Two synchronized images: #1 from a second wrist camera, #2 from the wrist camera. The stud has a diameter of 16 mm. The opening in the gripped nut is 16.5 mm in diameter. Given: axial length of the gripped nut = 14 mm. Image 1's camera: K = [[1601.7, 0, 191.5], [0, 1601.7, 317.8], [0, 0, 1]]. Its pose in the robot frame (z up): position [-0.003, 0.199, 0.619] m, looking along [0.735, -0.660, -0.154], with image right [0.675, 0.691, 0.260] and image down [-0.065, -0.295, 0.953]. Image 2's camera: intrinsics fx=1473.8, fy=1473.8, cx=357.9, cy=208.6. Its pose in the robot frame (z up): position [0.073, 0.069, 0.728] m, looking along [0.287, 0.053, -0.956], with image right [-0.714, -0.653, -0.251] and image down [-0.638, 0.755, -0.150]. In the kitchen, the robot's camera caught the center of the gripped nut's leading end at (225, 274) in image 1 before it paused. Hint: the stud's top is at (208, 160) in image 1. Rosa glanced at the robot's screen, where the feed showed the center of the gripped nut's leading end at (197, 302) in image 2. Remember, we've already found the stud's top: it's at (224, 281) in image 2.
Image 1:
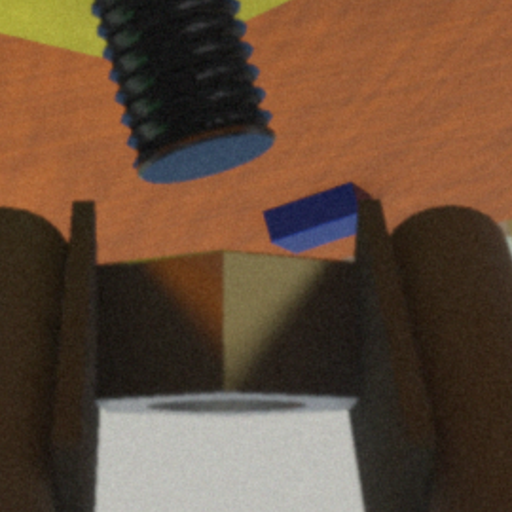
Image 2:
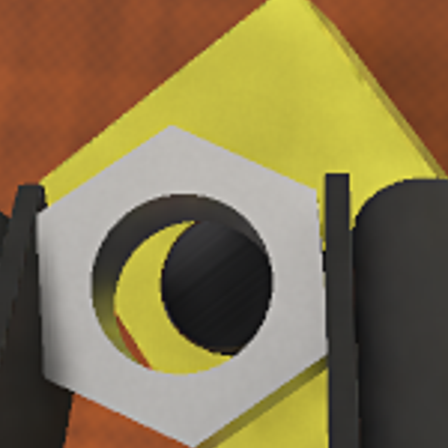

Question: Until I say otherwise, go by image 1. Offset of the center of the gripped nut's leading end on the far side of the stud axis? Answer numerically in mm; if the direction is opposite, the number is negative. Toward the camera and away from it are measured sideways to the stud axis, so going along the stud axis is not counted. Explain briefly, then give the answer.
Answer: Image 1: leading end at (225, 274), stud at (208, 160)
Image 2: leading end at (197, 302), stud at (224, 281)
Let g be the gap along the axis, d the offset away from image 1's camera, and s the offset to the right in image 1
s ≈ -1.4 mm
In image 1 it looks 11.7 mm out along the axis: 0.97 g + 0.24 d = 11.7
In image 2 it looks 2.8 mm across the axis (down is positive): -0.91 d + 0.42 s = 2.8
Solving: g = 13.0 mm, d = -3.7 mm
Answer: -3.7
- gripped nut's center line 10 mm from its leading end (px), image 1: (226, 370)
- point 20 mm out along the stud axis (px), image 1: (258, 339)
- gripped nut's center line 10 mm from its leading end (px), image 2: (186, 288)
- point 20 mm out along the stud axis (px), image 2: (154, 259)
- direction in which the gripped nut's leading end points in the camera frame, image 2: [0.00, 0.19, 0.98]
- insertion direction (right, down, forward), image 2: [0.25, 0.15, 0.96]
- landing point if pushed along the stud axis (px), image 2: (240, 313)
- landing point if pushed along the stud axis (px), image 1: (192, 155)
